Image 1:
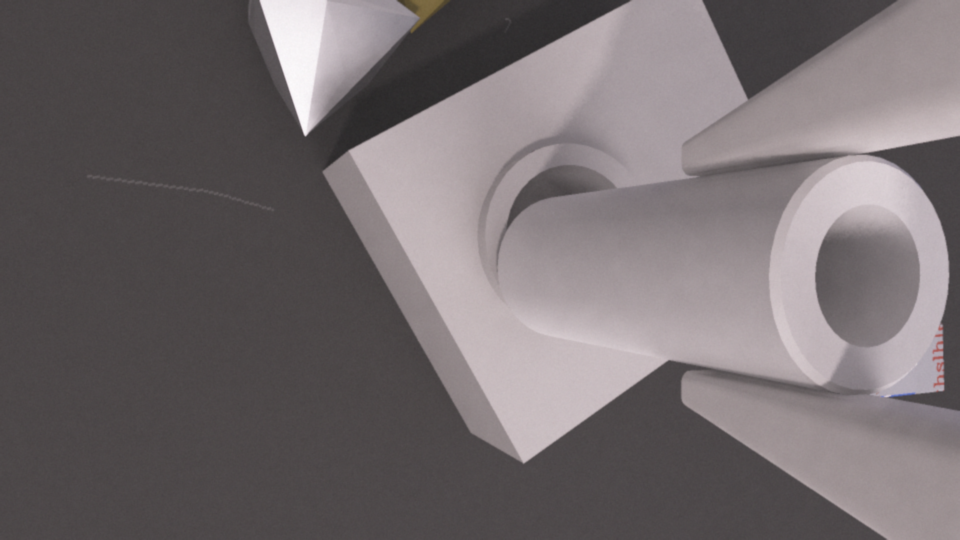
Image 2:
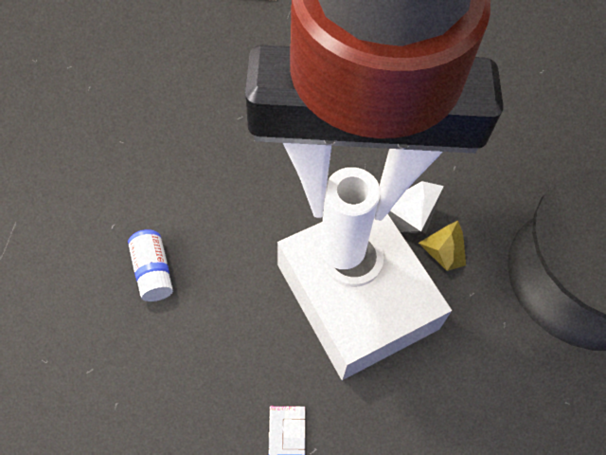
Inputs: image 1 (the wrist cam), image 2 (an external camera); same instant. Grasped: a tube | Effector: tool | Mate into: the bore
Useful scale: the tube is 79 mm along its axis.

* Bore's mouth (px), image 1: x=572, y=236
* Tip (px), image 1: x=561, y=266
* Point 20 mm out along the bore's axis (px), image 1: x=618, y=231
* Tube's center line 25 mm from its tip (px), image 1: x=626, y=268
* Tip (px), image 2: x=343, y=248
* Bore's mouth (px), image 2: x=353, y=255
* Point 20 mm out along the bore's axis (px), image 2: x=356, y=241
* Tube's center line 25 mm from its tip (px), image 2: x=345, y=232
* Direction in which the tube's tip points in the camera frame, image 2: [-0.01, 0.43, 0.90]
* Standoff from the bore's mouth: 2.4 mm
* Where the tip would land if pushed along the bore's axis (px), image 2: x=342, y=249
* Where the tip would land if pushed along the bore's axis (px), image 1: x=556, y=267
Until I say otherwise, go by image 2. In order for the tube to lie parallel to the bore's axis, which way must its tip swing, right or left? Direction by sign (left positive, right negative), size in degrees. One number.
1
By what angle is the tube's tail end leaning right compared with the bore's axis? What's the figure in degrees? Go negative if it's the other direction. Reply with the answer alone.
-1
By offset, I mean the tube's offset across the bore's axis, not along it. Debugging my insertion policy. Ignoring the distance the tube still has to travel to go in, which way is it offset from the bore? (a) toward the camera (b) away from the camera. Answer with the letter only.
b
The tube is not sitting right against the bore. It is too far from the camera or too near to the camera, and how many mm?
Too far from the camera, by 2.5 mm.
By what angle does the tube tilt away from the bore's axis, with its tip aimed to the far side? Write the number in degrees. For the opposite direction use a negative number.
3
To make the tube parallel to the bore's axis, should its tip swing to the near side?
Yes
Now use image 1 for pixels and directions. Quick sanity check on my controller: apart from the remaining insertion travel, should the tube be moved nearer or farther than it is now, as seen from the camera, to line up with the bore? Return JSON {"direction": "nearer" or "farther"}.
{"direction": "farther"}
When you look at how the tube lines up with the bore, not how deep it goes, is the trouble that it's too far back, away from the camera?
No
